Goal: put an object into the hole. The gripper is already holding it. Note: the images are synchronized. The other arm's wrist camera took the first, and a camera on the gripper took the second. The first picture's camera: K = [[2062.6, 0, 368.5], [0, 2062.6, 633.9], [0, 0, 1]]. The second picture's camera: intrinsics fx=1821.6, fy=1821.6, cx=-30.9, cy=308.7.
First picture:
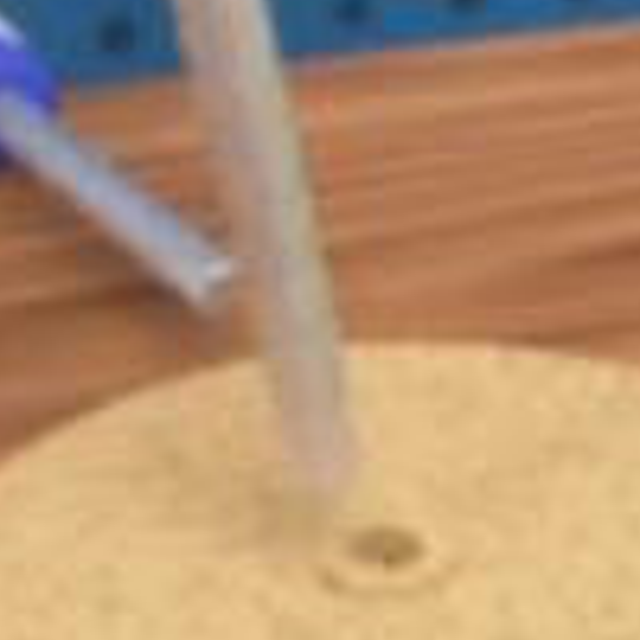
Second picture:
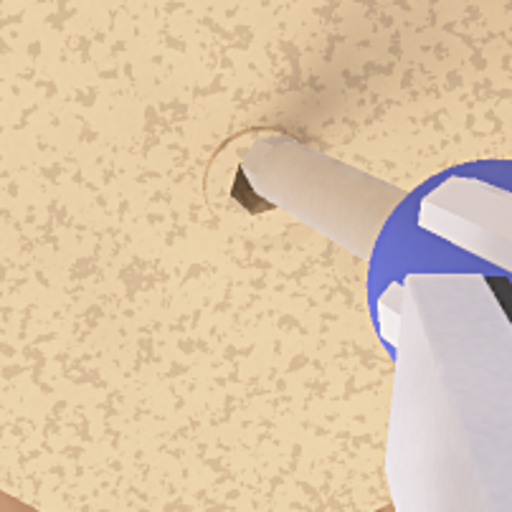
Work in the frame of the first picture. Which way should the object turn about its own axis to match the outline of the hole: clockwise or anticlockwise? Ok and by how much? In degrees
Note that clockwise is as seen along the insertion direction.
16° anticlockwise
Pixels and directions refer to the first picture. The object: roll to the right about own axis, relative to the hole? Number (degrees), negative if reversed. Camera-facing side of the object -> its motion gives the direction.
-16
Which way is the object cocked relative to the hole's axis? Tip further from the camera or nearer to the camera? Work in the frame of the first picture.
nearer
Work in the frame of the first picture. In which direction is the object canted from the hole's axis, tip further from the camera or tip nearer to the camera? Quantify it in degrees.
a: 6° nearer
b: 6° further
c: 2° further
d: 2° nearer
d
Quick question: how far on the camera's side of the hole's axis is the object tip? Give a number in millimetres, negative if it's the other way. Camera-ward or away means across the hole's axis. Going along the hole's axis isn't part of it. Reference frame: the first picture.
0.4
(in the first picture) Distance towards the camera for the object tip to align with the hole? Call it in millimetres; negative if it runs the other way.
-0.4
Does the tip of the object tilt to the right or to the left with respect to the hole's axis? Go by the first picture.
right
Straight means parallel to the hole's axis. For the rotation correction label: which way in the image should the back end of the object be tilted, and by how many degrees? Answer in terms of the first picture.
Right, 9°
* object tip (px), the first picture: [330, 480]
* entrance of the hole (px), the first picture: [385, 547]
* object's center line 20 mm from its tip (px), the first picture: [289, 304]
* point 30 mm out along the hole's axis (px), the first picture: [378, 288]
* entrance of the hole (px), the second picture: [261, 184]
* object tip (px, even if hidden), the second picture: [270, 164]
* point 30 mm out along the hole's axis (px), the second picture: [313, 261]
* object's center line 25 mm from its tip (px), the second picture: [322, 192]
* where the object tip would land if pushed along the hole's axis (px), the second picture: [257, 145]
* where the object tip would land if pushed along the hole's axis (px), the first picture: [333, 551]
